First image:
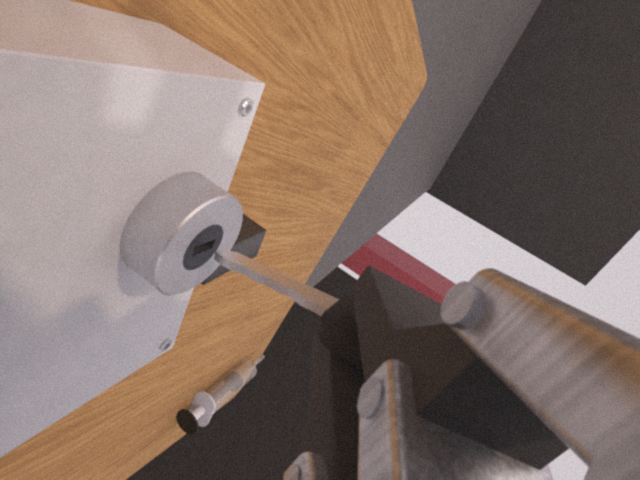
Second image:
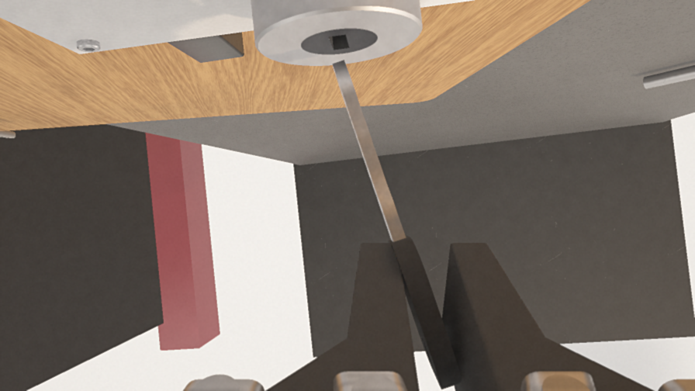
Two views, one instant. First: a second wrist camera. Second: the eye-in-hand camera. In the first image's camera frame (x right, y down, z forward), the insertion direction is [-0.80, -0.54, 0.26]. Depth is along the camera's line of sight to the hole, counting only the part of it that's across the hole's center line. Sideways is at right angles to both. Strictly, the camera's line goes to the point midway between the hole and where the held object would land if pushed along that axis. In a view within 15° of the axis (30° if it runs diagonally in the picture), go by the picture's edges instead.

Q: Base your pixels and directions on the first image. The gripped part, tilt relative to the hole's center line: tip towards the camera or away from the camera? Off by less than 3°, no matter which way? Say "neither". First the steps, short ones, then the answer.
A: If it were straight, the gripped part would be seen about 65° from end-on
It's seen about 57° from end-on
Its tail end leans 65 - 57 = 8° towards the camera, so its tip points away from the camera
So: Away

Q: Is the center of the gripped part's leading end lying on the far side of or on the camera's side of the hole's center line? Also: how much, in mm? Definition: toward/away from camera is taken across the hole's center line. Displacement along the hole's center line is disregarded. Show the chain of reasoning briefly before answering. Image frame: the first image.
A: The first image: tip at (217, 254), hole at (203, 247)
The second image: tip at (338, 63), hole at (339, 42)
Let g be the gap along the axis, d the offset away from the first image's camera, and s the offset downward in the first image
s ≈ -0.6 mm
In the first image it looks 3.3 mm out along the axis: 0.89 g + 0.45 d = 3.3
In the second image it looks -0.5 mm across the axis (right is positive): -0.56 d - 0.83 s = -0.5
Solving: g = 2.8 mm, d = 1.8 mm
So: 1.8 mm to the far side

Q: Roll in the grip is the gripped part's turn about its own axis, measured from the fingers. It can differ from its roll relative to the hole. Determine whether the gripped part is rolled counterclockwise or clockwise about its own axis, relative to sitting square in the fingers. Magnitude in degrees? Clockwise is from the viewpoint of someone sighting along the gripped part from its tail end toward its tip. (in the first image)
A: 2° counterclockwise

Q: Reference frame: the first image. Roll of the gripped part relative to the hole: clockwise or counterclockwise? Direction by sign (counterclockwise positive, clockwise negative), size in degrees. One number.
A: -3

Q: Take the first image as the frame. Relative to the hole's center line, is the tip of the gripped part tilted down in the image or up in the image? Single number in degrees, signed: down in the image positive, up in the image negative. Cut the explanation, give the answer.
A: 9

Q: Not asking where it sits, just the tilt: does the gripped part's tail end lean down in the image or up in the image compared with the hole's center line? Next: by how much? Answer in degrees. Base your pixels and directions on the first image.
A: 9° up
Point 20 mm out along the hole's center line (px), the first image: (273, 299)
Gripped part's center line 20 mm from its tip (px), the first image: (292, 290)
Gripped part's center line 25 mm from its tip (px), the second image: (389, 211)
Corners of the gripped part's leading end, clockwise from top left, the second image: (332, 63), (344, 59), (344, 63), (332, 67)
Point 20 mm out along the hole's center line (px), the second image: (352, 168)
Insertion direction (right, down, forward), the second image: [-0.10, -0.99, 0.02]
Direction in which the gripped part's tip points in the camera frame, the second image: [-0.32, -0.95, 0.06]
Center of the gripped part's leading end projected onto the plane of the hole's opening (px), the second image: (336, 46)
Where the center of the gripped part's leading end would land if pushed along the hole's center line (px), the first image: (208, 247)

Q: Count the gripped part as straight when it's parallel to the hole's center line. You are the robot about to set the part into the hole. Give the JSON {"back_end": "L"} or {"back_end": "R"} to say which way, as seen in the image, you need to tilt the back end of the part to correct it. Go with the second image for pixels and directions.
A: {"back_end": "L"}

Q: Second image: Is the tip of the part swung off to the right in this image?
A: No.

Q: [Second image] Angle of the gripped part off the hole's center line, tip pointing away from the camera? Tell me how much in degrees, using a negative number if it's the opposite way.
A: 2

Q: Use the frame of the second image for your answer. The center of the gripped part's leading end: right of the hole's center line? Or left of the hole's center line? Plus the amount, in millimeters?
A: 0.5 mm left

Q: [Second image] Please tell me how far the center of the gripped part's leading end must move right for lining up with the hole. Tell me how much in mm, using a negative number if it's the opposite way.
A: 0.5
